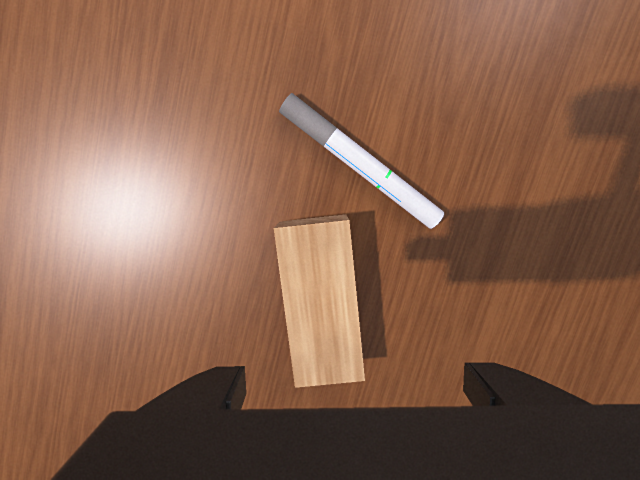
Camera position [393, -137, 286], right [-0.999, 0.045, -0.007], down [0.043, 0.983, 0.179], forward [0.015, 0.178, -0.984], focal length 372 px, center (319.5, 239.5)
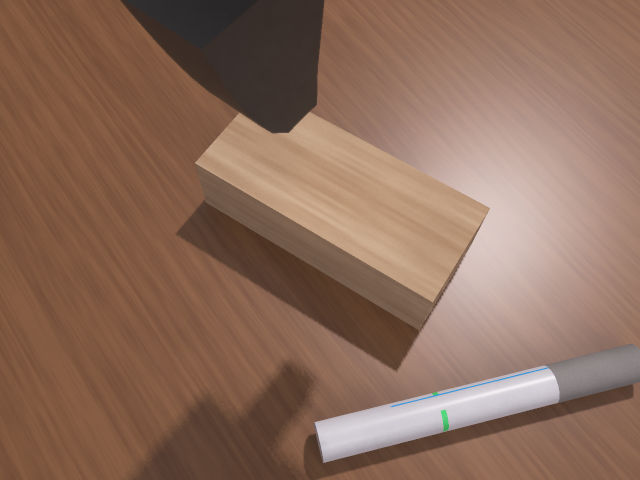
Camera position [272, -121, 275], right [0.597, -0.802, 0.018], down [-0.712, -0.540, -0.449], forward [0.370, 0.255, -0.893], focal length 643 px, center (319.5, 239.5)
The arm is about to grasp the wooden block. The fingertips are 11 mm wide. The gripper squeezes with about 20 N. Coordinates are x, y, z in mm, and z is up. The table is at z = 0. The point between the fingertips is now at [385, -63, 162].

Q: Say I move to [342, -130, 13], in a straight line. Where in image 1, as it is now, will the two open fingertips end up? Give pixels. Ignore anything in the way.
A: [338, 181] and [447, 179]

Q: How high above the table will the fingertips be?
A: 13 mm

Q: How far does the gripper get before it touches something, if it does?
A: All the way
